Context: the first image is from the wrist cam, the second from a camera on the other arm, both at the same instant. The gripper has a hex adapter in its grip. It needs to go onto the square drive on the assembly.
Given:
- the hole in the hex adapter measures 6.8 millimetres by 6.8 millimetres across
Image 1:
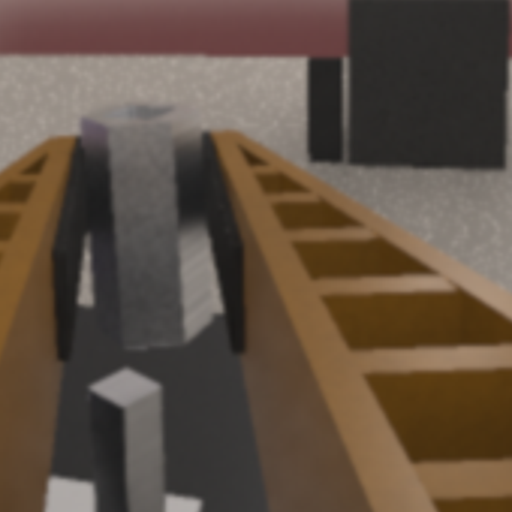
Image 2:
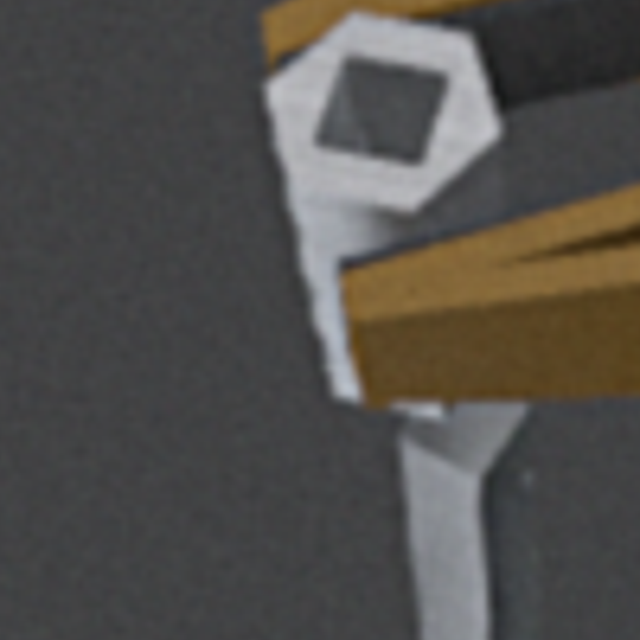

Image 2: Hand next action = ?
Tilt the hex adapter's tail end 2° away from the viewer, pivoting on its leading end. Roll it 16° clockwise, as seen from its tail end. Move the hex adapter 2.5 mm to the right and 3.3 mm toward the viewer. Then slide it straight on.
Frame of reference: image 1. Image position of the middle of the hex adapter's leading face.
[154, 325]
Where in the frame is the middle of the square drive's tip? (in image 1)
[125, 387]
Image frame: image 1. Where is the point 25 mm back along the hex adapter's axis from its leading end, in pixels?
[140, 120]
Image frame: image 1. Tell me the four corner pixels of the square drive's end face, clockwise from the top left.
[87, 387], [126, 368], [162, 386], [123, 407]
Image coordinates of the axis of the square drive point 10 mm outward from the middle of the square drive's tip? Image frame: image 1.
[121, 307]
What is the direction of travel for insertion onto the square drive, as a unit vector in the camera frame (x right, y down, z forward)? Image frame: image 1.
[0.03, 0.99, 0.16]
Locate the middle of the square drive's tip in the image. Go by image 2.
[463, 420]
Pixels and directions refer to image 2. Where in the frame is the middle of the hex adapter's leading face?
[416, 327]
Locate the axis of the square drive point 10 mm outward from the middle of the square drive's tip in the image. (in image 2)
[457, 342]
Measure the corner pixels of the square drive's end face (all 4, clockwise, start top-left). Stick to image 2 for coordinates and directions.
[447, 363], [529, 406], [478, 479], [396, 435]
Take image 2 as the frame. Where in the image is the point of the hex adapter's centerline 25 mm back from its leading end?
[383, 119]
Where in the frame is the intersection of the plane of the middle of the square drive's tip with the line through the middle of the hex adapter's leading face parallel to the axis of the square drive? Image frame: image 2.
[421, 380]
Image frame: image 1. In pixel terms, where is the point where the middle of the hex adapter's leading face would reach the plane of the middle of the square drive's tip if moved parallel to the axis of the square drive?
[155, 378]
